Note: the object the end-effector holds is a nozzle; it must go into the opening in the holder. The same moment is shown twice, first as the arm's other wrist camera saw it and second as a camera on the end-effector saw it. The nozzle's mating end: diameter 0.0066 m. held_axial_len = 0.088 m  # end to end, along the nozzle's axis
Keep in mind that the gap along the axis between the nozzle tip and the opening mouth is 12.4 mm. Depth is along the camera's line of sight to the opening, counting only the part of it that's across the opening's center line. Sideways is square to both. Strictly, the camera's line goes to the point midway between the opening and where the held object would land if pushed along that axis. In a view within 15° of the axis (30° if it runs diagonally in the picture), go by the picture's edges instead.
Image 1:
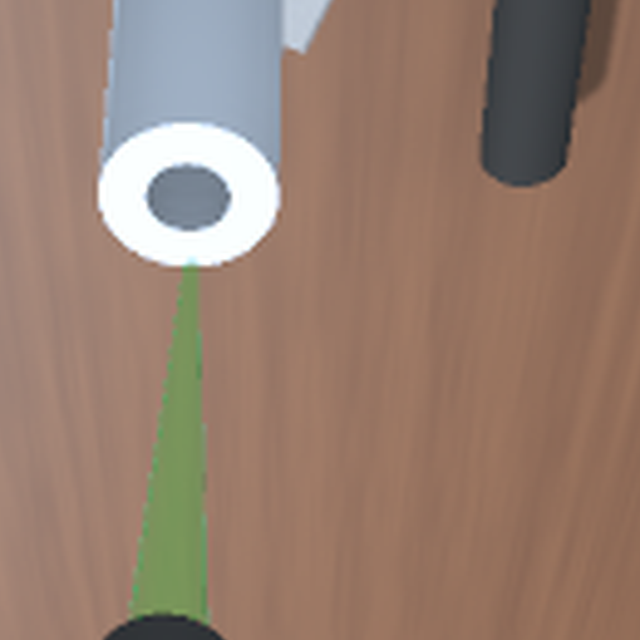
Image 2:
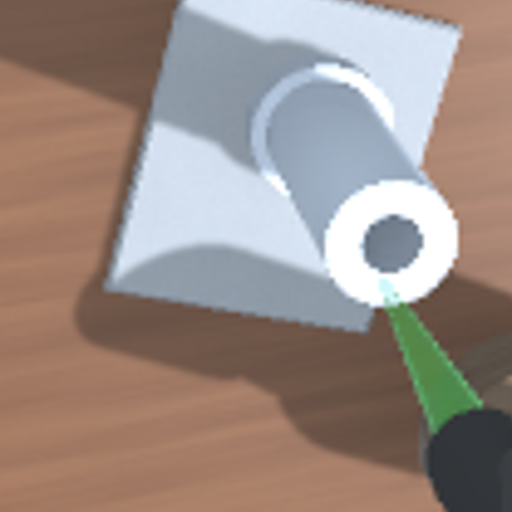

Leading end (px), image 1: (191, 263)
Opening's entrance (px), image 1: (188, 198)
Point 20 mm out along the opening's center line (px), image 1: (179, 361)
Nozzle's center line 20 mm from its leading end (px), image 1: (180, 438)
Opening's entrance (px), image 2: (392, 244)
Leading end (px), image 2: (383, 282)
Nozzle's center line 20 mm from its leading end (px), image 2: (423, 356)
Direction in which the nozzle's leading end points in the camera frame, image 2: [-0.32, -0.42, 0.85]
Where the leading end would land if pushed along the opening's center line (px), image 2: (360, 243)
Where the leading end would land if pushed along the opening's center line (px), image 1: (196, 163)

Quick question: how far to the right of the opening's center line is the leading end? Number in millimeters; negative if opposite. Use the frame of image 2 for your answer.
-3.3

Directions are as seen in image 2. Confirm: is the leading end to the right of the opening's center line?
No

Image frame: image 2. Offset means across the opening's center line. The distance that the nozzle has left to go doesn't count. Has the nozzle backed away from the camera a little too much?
No

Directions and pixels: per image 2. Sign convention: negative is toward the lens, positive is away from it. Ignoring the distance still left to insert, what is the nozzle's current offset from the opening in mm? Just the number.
-2.3
